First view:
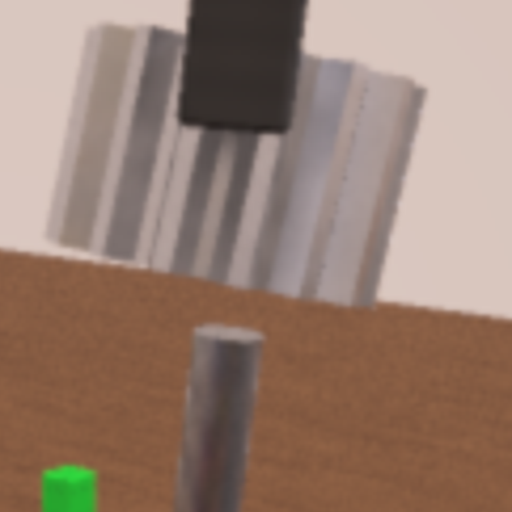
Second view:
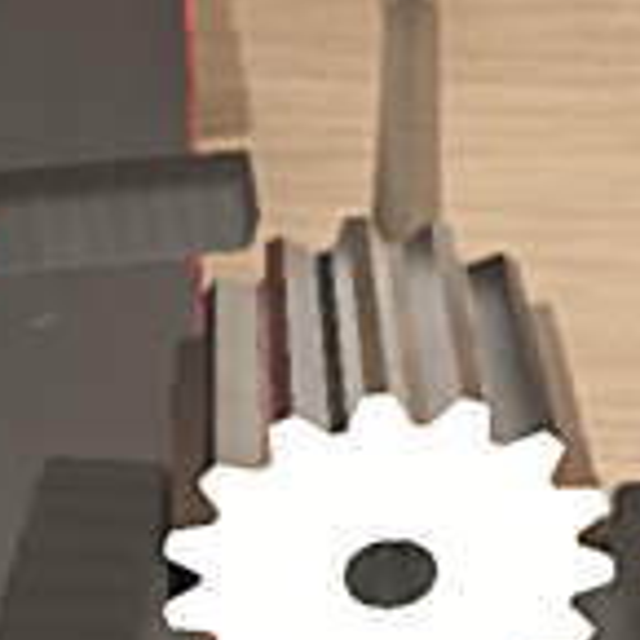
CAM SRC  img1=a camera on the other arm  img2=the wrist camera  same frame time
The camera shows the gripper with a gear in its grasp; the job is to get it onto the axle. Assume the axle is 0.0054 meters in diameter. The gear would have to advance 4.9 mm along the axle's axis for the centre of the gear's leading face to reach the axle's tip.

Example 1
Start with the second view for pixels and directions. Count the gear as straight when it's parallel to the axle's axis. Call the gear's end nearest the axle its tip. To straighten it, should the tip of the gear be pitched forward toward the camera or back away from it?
The tip should be pitched back away from the camera.
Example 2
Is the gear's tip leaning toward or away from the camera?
It's leaning toward the camera.
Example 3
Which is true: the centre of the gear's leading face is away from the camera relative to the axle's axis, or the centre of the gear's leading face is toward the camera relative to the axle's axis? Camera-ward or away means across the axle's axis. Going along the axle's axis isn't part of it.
Toward
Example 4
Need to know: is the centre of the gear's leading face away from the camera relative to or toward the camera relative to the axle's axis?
Toward
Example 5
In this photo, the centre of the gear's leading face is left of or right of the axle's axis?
Left
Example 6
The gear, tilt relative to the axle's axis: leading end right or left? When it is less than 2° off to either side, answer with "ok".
Left
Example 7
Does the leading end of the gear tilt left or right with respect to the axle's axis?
Left
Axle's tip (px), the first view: [229, 333]
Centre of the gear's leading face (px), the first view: [206, 272]
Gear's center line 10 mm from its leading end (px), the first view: [236, 141]
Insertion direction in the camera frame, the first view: [-0.08, 0.96, 0.27]
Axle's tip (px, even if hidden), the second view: [403, 363]
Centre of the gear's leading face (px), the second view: [368, 378]
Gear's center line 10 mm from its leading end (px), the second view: [381, 494]
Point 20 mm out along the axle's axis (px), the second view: [397, 573]
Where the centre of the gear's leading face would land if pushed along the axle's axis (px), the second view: [370, 333]
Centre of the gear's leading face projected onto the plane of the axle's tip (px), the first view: [198, 335]
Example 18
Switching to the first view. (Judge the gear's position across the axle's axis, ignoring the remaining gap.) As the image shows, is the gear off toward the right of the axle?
No
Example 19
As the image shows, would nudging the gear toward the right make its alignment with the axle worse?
No
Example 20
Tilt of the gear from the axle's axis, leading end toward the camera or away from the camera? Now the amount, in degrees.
6.3° toward
